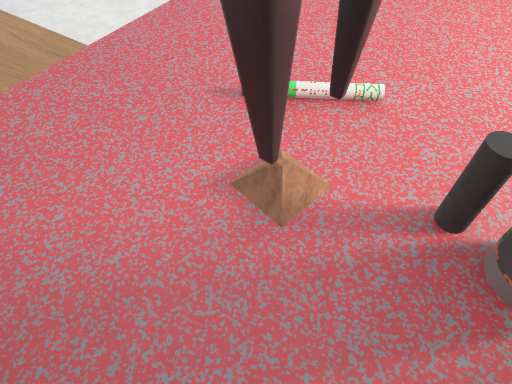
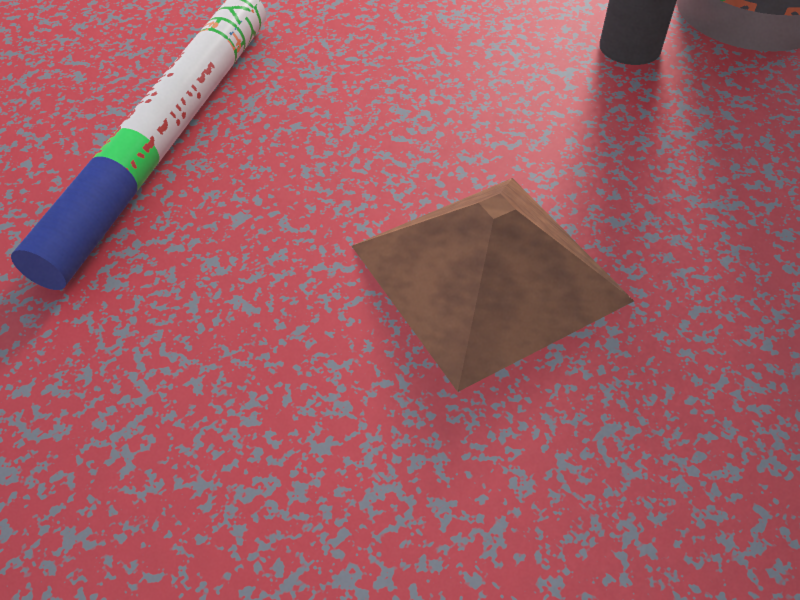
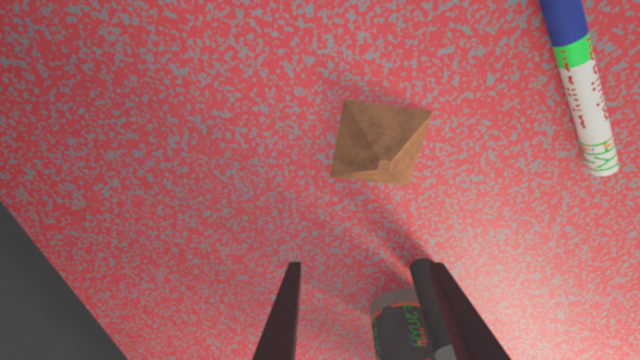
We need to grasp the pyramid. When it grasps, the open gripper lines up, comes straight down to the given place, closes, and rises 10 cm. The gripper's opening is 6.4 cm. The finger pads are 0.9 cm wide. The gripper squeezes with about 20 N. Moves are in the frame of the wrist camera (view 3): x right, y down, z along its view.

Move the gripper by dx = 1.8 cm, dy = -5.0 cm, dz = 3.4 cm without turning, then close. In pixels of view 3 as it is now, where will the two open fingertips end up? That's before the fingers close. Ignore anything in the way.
(333, 169) and (438, 169)

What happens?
The fingers miss it, and close on air.
